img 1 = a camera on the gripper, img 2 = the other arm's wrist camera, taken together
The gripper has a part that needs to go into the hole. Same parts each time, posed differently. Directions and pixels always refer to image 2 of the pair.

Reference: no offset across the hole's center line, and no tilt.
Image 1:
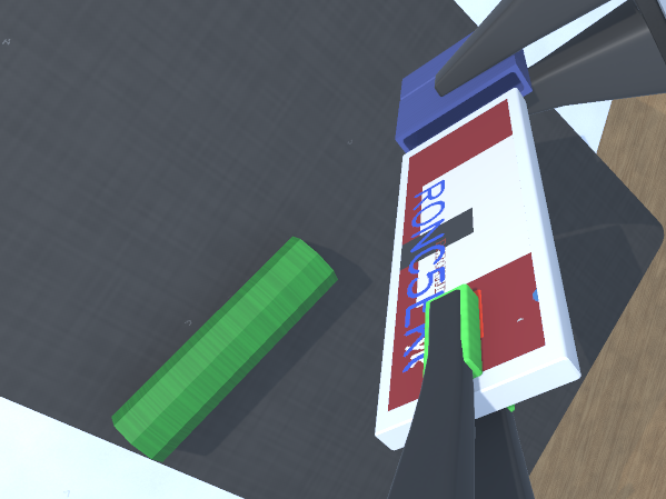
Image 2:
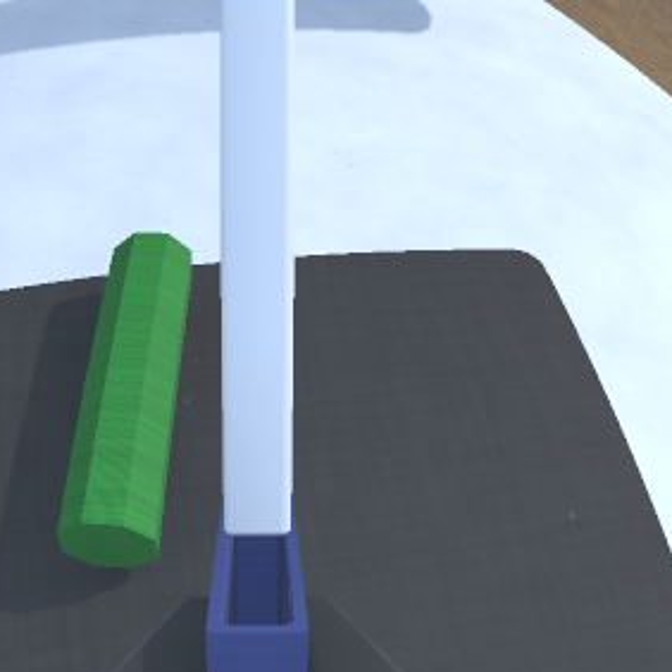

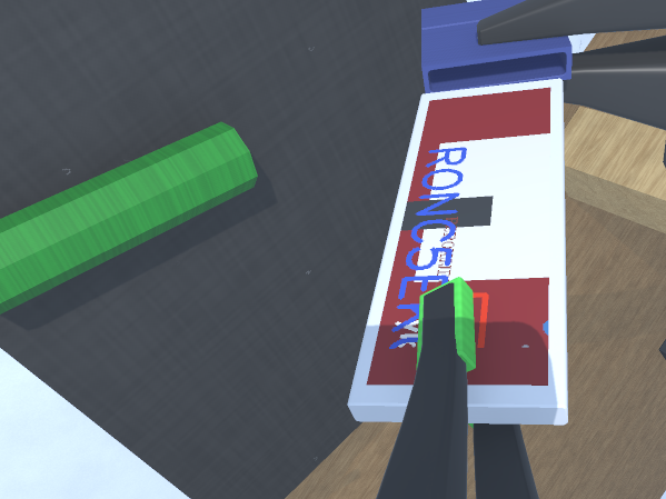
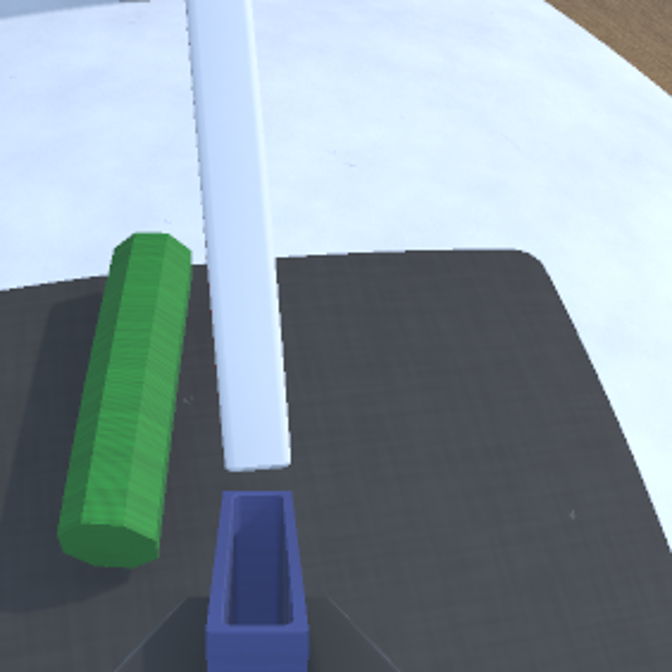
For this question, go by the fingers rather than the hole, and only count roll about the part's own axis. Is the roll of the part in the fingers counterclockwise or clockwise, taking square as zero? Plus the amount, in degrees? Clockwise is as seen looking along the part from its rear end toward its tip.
24° clockwise
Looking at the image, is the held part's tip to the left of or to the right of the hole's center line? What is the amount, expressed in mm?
1 mm left
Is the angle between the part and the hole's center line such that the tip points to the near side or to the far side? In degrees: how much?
9° to the near side
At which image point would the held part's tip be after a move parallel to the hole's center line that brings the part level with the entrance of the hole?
(250, 538)
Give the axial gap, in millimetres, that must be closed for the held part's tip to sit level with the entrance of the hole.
14 mm

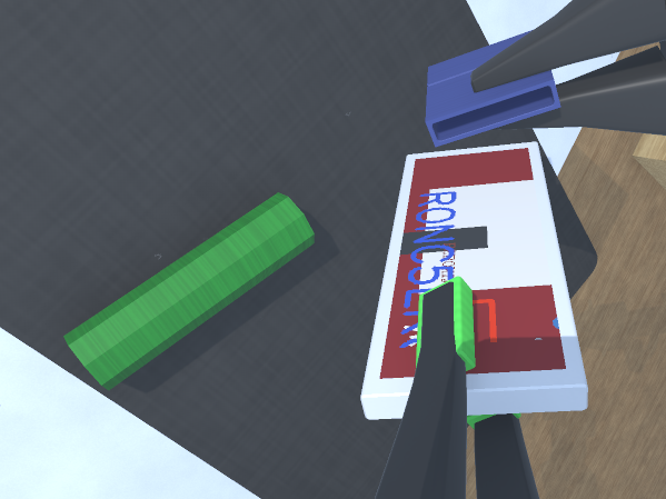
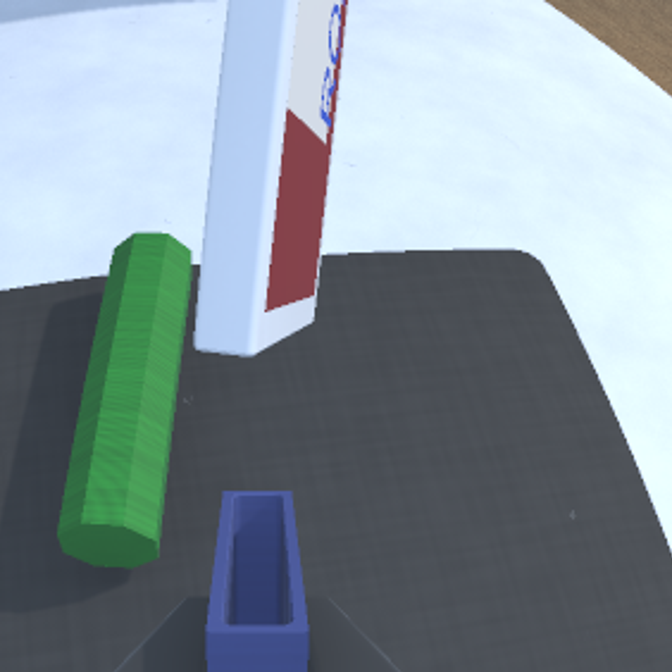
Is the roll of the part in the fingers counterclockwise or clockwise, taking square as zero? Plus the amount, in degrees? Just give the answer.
27° clockwise
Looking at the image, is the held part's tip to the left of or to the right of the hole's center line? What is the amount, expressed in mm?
1 mm right
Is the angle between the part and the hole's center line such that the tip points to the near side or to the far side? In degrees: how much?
0°
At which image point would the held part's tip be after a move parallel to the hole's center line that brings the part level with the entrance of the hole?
(263, 525)
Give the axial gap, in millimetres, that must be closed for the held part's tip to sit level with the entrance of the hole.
29 mm

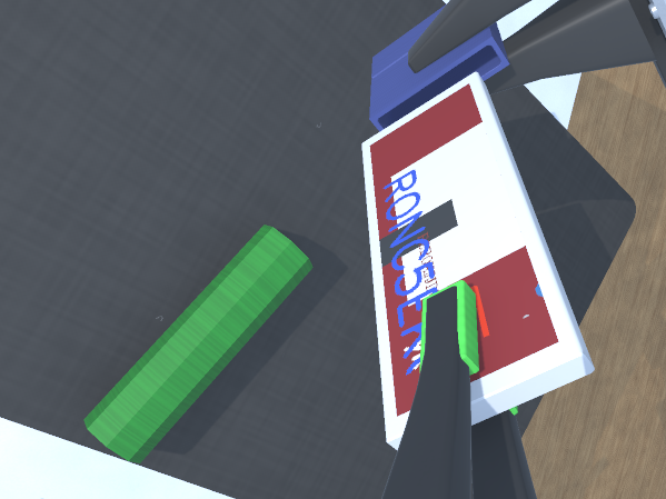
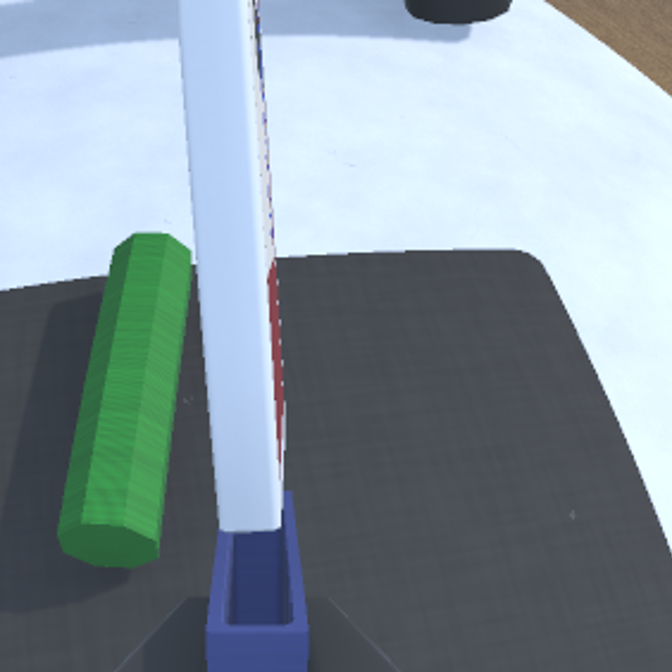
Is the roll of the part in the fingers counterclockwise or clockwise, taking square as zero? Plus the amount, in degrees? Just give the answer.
2° clockwise
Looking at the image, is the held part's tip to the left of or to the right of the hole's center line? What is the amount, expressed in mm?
0 mm
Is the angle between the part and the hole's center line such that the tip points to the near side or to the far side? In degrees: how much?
3° to the far side
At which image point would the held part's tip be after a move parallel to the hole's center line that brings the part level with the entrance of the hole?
(258, 529)
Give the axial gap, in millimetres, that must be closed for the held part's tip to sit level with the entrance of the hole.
10 mm
